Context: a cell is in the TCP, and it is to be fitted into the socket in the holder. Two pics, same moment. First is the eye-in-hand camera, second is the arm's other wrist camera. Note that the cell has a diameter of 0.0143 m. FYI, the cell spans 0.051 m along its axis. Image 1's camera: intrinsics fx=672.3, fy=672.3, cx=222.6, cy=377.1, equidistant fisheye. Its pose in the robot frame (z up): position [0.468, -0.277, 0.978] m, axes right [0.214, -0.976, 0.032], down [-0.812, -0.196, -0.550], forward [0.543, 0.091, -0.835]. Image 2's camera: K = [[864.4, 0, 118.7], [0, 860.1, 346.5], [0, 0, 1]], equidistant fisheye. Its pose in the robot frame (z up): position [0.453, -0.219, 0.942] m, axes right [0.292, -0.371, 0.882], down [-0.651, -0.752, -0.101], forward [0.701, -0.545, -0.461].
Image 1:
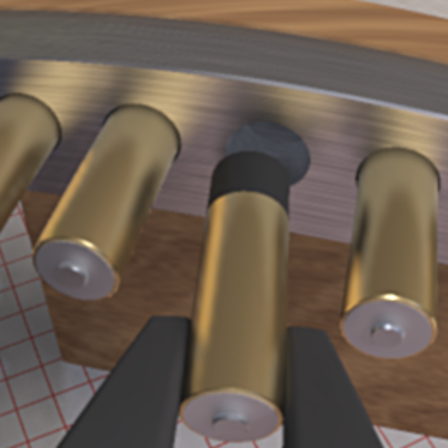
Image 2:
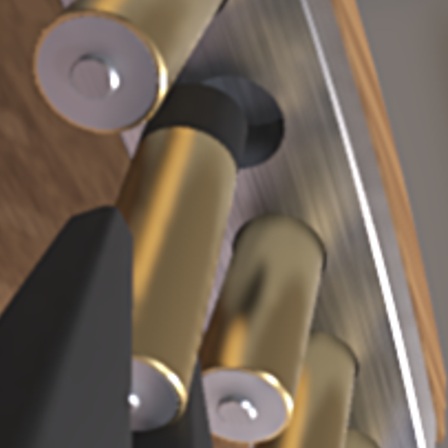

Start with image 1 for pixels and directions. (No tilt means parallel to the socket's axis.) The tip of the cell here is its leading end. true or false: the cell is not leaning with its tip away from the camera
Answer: false
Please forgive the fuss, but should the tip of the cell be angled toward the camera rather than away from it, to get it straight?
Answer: Yes
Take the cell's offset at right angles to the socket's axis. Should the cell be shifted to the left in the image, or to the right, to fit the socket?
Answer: It should be shifted to the right.
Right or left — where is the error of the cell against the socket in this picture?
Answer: Left
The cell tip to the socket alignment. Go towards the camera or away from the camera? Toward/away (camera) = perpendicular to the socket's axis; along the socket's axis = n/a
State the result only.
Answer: Towards
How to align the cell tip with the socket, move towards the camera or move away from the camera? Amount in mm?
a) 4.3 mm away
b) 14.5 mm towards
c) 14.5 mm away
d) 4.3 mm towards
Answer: d
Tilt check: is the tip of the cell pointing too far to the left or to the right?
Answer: left
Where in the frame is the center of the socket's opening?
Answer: [268, 156]
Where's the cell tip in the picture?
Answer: [250, 180]
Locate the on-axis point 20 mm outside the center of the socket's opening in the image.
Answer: [246, 230]
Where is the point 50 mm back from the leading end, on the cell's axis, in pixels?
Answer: [230, 419]
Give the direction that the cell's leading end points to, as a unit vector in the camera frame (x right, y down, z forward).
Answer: [0.08, -0.83, 0.56]
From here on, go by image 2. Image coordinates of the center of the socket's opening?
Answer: [233, 123]
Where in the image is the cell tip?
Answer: [198, 123]
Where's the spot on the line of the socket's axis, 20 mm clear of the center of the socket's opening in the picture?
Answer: [203, 192]
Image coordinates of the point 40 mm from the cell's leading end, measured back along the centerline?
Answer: [137, 324]
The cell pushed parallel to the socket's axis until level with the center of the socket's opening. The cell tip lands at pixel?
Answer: [202, 114]
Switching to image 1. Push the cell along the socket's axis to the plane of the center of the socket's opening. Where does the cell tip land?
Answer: [253, 171]
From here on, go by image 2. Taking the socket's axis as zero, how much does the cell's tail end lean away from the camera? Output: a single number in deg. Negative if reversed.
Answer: +6
